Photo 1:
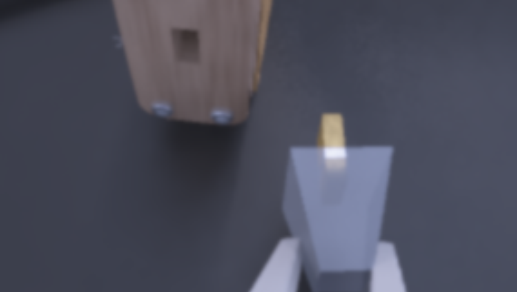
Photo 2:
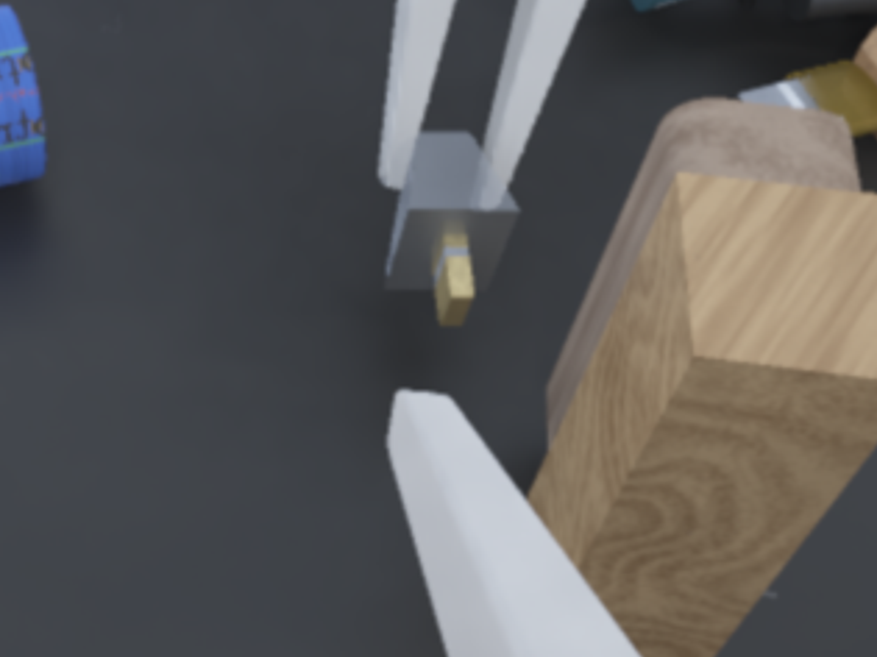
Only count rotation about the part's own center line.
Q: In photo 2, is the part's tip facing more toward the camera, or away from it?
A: Toward
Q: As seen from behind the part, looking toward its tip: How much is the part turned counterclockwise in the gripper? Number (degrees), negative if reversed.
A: -10.3
